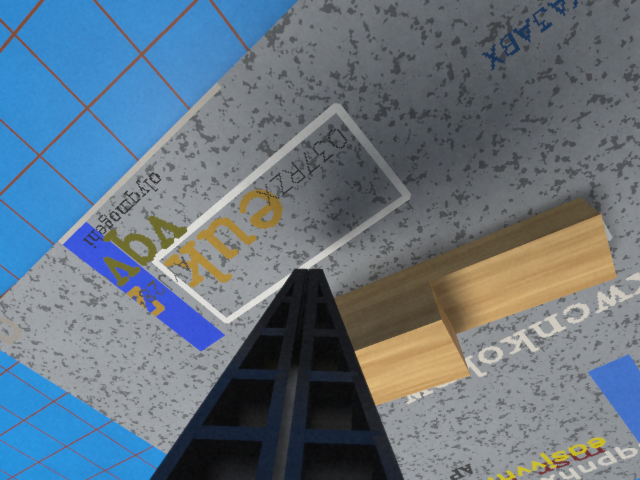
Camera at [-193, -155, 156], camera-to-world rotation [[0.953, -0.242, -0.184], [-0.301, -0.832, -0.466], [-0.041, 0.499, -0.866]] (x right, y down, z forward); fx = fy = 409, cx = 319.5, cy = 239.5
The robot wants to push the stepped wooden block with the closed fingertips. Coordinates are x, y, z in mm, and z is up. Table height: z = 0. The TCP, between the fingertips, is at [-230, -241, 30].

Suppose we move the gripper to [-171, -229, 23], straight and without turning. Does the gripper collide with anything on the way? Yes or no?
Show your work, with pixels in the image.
Path of the gripper's tip: [309, 286] to [454, 212]
Height above the table: 30 mm to 23 mm
Nothing is in the way.
Answer: No
